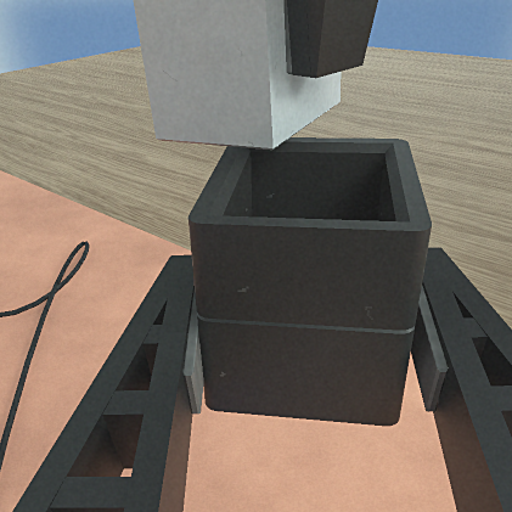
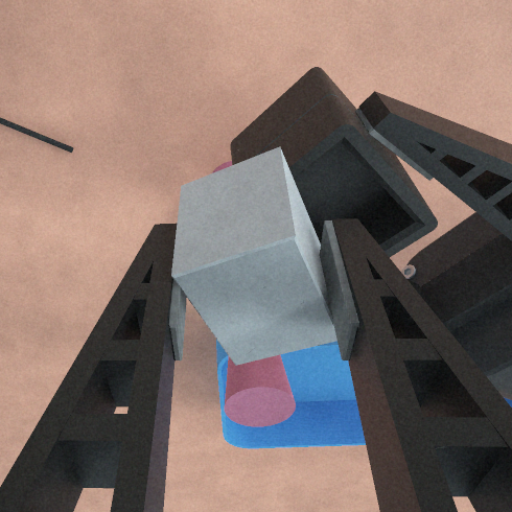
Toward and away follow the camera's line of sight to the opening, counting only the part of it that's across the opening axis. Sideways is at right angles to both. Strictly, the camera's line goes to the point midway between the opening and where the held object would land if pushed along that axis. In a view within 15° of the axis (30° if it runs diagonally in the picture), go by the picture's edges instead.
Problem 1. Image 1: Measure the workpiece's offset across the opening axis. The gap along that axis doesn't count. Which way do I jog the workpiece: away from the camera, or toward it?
toward
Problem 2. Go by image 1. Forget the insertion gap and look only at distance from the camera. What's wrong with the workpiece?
Too far from the camera.
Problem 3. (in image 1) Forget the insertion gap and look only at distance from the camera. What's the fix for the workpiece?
Move it toward the camera.
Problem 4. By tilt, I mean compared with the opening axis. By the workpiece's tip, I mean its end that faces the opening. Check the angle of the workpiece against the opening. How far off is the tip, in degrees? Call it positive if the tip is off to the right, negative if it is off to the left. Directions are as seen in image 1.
+3°
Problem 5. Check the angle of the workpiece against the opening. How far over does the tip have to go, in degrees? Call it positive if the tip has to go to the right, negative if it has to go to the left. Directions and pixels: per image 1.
-3°
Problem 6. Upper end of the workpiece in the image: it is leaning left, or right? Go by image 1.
left
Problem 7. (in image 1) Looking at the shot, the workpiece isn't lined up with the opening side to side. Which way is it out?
Left
